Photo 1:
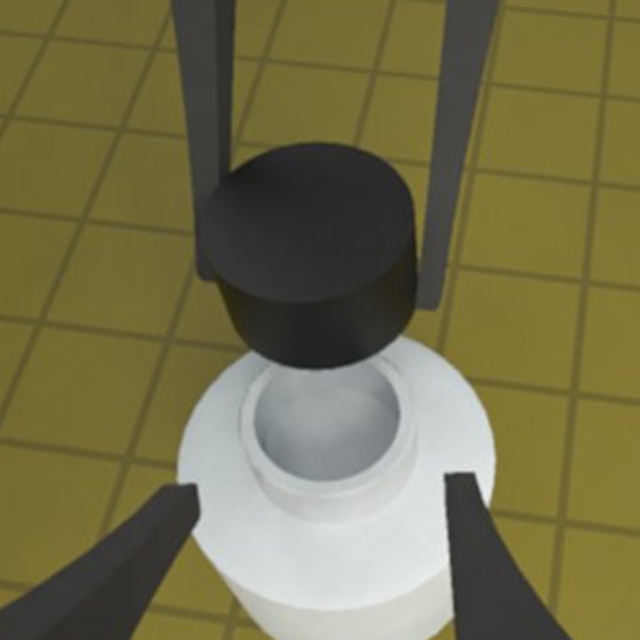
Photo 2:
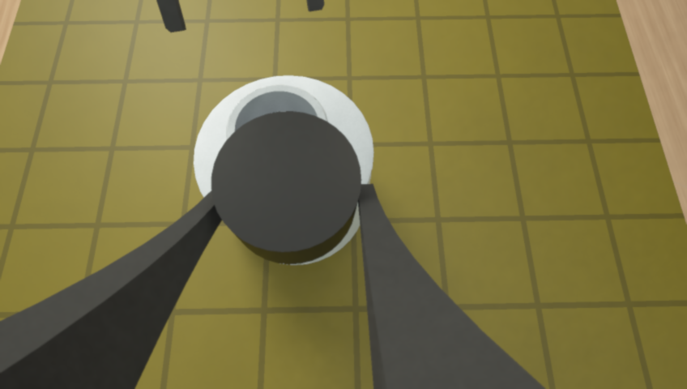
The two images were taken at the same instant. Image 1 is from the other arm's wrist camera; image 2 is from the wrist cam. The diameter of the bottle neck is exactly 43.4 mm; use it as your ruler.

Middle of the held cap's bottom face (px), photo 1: [323, 291]
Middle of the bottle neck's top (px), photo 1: [327, 415]
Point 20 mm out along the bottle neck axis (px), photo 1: [316, 370]
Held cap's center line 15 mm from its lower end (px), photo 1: [314, 250]
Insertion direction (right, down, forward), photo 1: [0.01, 0.41, 0.91]
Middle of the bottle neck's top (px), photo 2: [277, 126]
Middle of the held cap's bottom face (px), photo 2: [292, 200]
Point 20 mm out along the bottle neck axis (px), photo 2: [269, 100]
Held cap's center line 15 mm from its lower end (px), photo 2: [289, 188]
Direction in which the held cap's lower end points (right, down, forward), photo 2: [-0.04, 0.31, 0.95]
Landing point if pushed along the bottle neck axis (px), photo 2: [293, 202]
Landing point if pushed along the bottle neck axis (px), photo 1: [324, 298]
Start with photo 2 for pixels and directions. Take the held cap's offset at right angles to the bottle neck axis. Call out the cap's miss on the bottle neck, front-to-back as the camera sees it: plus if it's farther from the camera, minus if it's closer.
-35 mm
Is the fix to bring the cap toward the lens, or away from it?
Away from the lens, 35 mm.
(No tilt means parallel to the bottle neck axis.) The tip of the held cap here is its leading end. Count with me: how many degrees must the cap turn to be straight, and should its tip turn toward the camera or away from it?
3 degrees, toward the camera.
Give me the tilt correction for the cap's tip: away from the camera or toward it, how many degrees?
Toward the camera, 3°
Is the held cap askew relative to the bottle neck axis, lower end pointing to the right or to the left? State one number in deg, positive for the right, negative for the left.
-1
